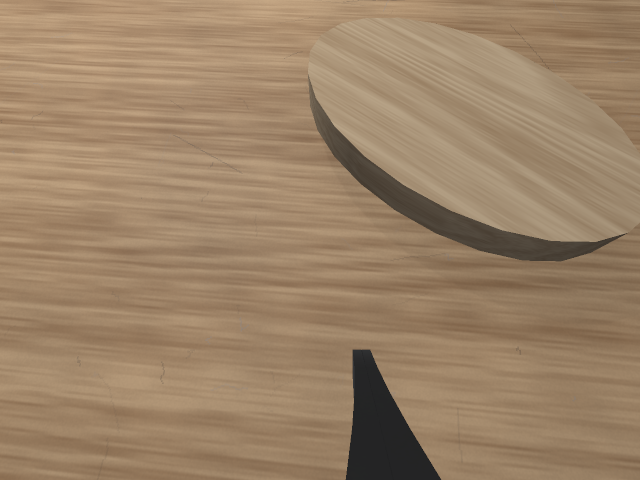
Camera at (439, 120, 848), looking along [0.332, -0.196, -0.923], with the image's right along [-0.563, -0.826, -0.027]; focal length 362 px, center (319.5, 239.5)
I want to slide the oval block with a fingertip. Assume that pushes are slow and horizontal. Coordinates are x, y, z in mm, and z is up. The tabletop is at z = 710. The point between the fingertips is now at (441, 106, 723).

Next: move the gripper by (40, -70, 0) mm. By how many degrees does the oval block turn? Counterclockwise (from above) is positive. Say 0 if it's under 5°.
0
